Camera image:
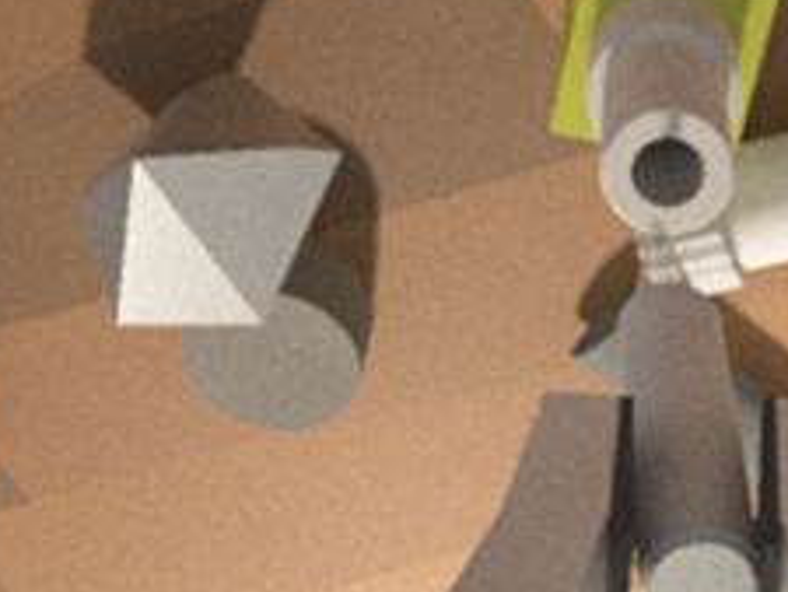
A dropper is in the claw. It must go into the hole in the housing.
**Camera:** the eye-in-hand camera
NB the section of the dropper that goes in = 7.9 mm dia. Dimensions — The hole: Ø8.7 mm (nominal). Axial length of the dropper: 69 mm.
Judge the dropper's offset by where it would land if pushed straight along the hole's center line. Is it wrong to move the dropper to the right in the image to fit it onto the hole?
No
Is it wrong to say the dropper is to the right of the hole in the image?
Yes
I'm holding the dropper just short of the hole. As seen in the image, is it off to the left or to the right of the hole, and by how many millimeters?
To the left, 2 mm
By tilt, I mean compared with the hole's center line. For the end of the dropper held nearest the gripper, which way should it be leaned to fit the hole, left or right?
left
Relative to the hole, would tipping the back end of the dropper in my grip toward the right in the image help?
No
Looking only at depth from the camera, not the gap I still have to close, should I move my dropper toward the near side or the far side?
Toward the near side.
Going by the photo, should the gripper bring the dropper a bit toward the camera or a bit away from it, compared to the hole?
A bit toward the camera, 5 mm.
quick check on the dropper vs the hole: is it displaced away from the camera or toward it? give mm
away from the camera, 5 mm
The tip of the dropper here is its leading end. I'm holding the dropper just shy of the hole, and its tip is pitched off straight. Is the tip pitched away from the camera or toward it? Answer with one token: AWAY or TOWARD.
TOWARD
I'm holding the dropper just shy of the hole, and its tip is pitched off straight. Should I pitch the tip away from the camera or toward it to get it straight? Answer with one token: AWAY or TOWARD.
AWAY
